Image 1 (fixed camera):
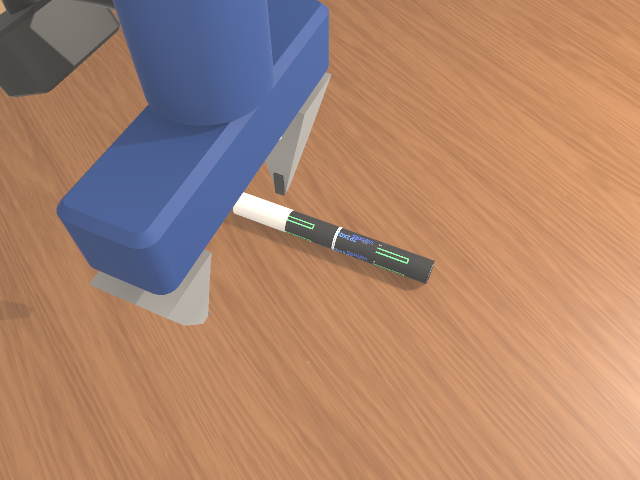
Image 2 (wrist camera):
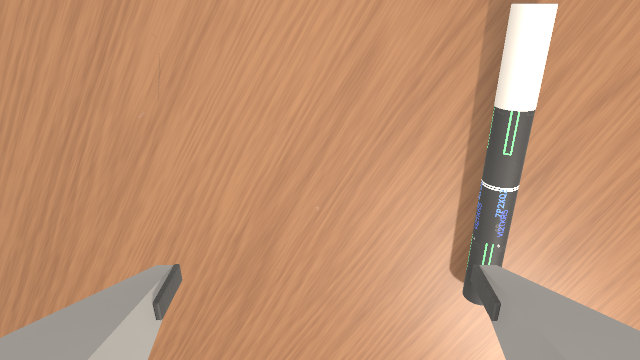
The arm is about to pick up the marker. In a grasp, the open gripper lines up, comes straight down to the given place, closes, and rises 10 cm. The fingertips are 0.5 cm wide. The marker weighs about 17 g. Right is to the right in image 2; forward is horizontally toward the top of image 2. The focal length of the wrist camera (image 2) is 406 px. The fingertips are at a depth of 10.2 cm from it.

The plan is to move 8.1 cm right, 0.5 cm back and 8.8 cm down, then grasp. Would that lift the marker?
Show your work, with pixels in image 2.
Open fingertips: (423, 163) and (586, 162)
Their height above the table: 0.7 cm
Way in: clear.
The fingers overlap it by 0.9 cm from their tips.
Width at the pads: 1.5 cm
Once gripped, the pads press on it head-on.
Weight: about 17 g
Center of mass: (502, 171), 0.4 cm horizontally from the middle of where it's gripped
The pads can hold that.
Answer: Yes

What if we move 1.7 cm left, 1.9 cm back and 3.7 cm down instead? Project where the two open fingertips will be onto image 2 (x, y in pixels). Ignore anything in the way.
(174, 252) and (379, 252)

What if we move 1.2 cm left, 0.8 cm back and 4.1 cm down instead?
(187, 219) and (393, 218)

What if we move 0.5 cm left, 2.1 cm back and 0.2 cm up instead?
(171, 340) and (442, 340)

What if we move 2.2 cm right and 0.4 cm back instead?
(270, 284) and (557, 284)
